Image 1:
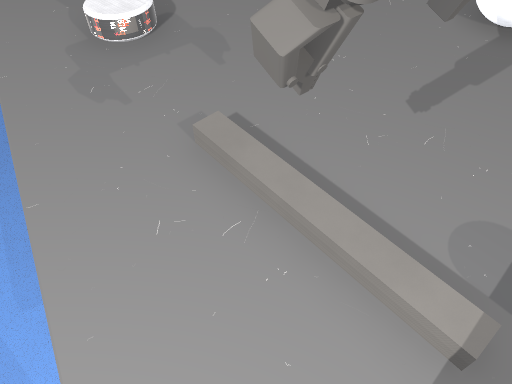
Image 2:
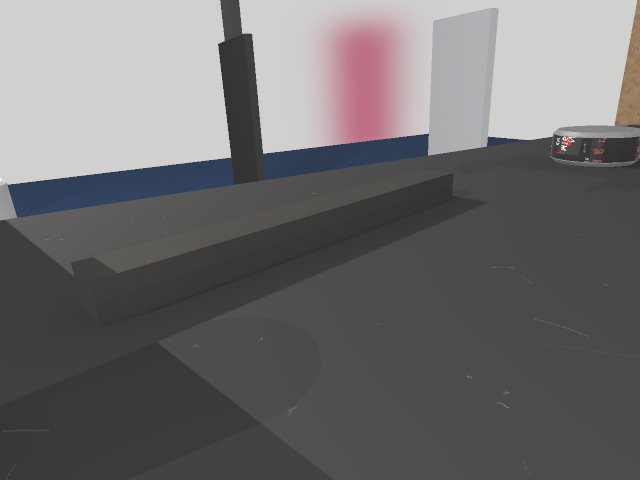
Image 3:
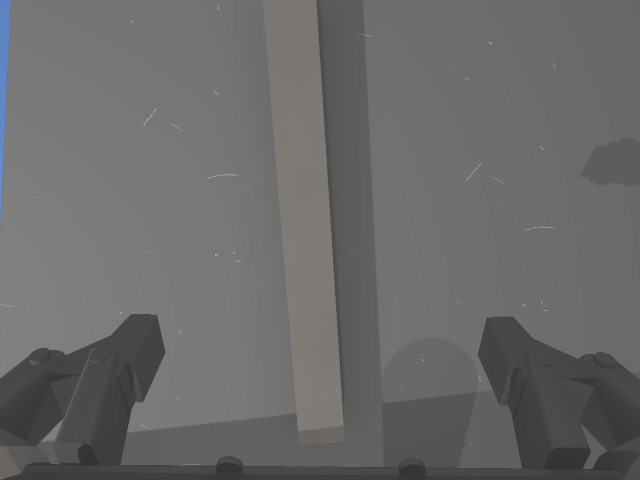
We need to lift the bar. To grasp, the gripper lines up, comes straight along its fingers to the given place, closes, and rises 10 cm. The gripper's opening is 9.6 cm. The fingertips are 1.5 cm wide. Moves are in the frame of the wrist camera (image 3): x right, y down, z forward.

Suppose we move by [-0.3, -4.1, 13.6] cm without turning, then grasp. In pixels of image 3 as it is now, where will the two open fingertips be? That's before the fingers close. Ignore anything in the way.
[238, 219] and [393, 220]

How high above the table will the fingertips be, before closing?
1.5 cm

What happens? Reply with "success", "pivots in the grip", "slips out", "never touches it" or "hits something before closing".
success

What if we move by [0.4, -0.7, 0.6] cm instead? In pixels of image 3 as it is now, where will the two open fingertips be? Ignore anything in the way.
[183, 307] and [487, 309]

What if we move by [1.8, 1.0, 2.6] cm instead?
[238, 344] and [503, 346]

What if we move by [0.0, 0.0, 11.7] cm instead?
[237, 289] and [404, 290]

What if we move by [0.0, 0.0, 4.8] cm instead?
[204, 308] and [437, 309]
